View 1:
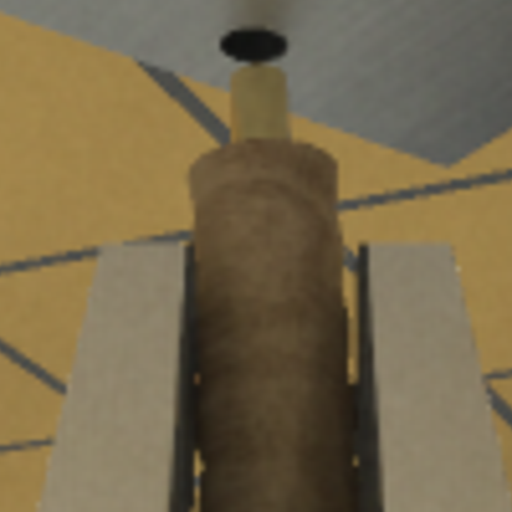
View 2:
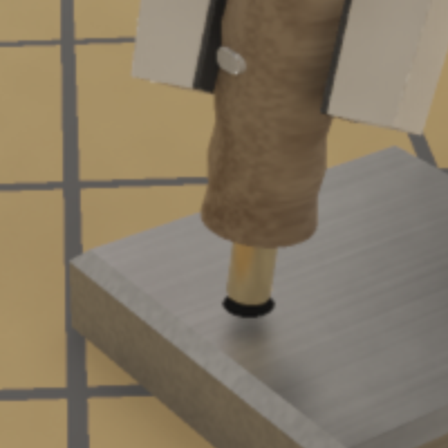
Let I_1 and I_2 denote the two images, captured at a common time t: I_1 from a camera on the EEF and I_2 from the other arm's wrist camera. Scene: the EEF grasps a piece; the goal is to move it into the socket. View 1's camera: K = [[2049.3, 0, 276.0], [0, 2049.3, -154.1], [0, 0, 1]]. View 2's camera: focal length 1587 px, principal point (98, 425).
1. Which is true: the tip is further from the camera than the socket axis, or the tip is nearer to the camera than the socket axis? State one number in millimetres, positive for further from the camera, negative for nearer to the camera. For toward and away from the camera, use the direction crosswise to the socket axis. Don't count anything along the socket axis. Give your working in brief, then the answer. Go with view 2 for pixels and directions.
View 2: tip at (248, 293), socket at (248, 304)
View 1: tip at (257, 78), socket at (253, 45)
Let g be the gap along the axis, d the offset away from view 2's camera, and s the offset to the right in view 2
s ≈ -0.1 mm
In view 2 it looks 1.2 mm out along the axis: 0.85 g + 0.53 d = 1.2
In view 1 it looks 2.7 mm out along the axis: 0.86 g - 0.48 d - 0.18 s = 2.7
Solving: g = 2.3 mm, d = -1.4 mm
=> -1.4
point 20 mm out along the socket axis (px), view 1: (244, 267)
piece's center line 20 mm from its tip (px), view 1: (269, 300)
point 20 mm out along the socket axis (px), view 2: (254, 136)
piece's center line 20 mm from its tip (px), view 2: (271, 122)
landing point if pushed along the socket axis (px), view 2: (247, 311)
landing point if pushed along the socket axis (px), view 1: (258, 54)

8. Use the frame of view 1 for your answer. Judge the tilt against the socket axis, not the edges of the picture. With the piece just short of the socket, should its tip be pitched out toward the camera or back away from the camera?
Out toward the camera

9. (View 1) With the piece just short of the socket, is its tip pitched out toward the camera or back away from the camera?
Back away from the camera
